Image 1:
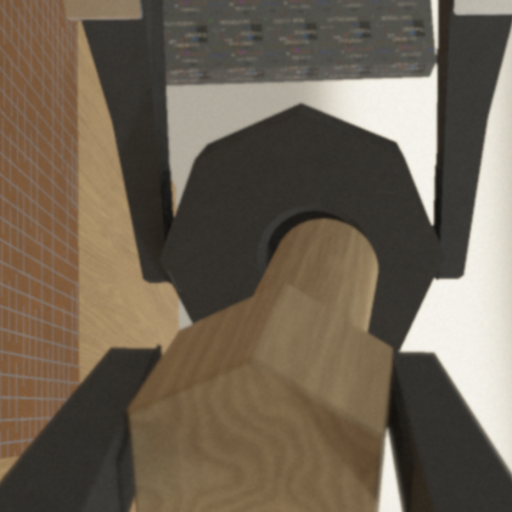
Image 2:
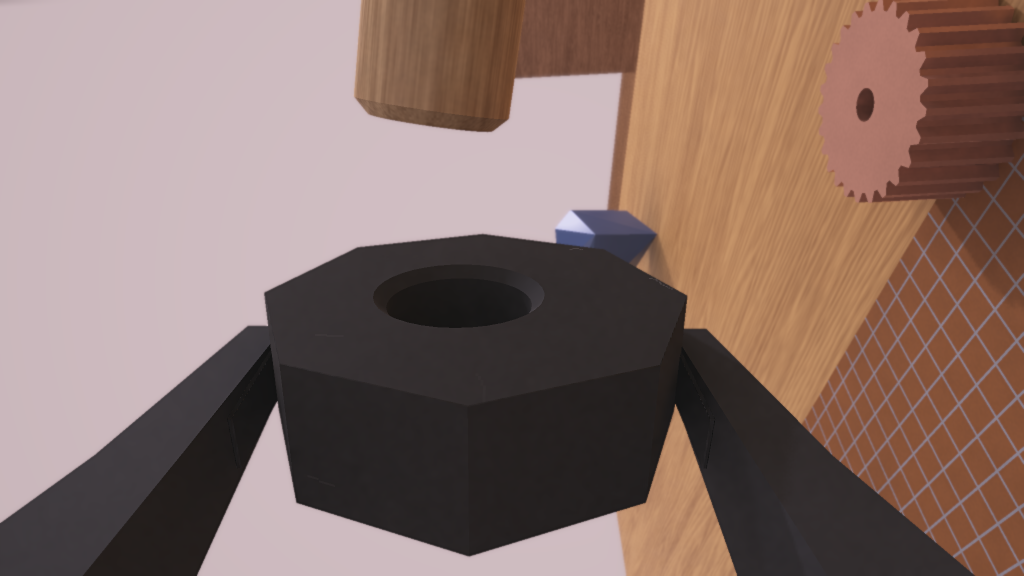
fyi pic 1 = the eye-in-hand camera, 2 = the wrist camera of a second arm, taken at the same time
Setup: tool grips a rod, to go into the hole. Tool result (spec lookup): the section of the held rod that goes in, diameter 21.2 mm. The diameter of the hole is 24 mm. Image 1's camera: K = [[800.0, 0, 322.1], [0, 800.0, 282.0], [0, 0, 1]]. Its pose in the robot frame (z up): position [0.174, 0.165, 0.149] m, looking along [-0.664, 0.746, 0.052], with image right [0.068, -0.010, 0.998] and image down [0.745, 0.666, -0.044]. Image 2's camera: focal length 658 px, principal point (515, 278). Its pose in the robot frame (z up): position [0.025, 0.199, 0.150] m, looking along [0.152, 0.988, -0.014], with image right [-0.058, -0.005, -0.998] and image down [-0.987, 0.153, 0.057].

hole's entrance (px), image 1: (314, 260)
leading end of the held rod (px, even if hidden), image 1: (326, 264)
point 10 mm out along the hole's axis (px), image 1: (313, 273)
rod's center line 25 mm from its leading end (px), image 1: (309, 317)
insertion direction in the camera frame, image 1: [0.00, -0.33, 0.94]
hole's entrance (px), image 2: (459, 292)
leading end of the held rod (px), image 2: (431, 122)
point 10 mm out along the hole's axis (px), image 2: (458, 234)
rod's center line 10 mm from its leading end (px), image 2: (439, 46)
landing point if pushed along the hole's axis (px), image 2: (436, 311)
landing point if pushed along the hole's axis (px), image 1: (326, 228)

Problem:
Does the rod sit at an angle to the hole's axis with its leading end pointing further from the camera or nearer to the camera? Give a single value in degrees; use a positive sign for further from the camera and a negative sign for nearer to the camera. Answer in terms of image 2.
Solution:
-4

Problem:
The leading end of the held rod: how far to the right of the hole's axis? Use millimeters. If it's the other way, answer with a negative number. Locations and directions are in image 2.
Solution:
-3.8

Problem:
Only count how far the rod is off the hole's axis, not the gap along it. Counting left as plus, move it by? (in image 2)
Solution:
-3.8 mm

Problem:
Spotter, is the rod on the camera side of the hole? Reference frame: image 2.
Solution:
Yes

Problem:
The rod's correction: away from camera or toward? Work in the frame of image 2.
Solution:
Away from the camera.

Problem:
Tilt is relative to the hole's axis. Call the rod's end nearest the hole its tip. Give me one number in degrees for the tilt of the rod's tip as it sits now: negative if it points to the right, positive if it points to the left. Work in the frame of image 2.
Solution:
+8°

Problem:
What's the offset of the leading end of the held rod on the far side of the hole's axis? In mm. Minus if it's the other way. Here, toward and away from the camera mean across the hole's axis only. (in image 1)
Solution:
-8.2

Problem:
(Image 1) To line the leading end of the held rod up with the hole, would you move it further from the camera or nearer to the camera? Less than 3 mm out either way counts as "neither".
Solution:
further

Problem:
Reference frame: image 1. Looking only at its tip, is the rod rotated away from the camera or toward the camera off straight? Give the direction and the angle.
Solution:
Toward the camera, 5°

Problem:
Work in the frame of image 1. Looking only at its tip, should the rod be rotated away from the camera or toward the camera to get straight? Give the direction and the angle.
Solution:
Away from the camera, 5°
